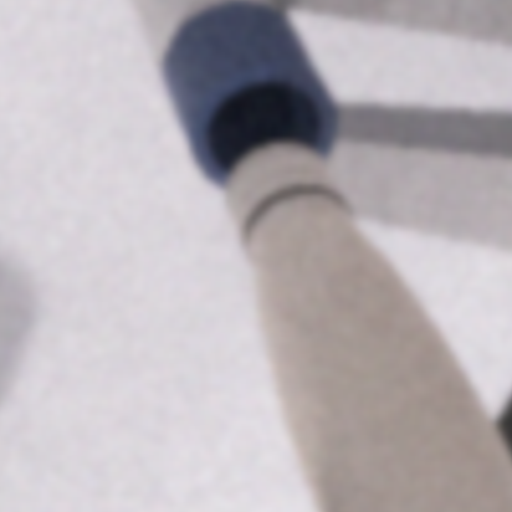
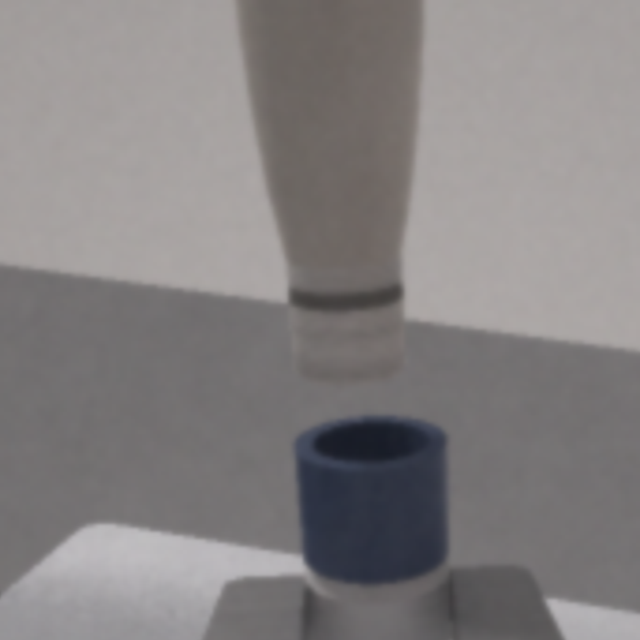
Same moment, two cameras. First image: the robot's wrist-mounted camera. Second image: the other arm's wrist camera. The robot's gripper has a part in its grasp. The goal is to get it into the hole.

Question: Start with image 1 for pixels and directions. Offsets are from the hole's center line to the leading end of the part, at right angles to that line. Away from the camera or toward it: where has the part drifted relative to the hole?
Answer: Away from it
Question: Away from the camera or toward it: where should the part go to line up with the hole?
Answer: Toward it
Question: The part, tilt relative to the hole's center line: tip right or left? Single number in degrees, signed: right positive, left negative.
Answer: 0.0
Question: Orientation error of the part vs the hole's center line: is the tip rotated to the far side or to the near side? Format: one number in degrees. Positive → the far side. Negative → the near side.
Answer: 0.0
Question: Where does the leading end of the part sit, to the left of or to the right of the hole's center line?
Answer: Left
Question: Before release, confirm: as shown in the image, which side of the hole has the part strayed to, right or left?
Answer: Left
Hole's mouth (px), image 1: [264, 132]
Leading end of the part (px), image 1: [278, 188]
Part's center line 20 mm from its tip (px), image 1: [358, 364]
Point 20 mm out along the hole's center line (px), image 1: [341, 297]
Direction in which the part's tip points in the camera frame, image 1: [-0.36, -0.71, 0.61]
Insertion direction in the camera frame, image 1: [-0.36, -0.71, 0.61]
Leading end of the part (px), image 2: [349, 370]
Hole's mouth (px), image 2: [370, 441]
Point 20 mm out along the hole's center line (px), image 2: [357, 160]
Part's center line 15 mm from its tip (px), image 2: [338, 153]
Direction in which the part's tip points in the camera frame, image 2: [0.03, 0.90, 0.43]
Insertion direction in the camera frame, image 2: [0.03, 0.90, 0.43]
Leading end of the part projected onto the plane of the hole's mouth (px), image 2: [353, 441]
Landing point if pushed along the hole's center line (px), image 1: [258, 146]
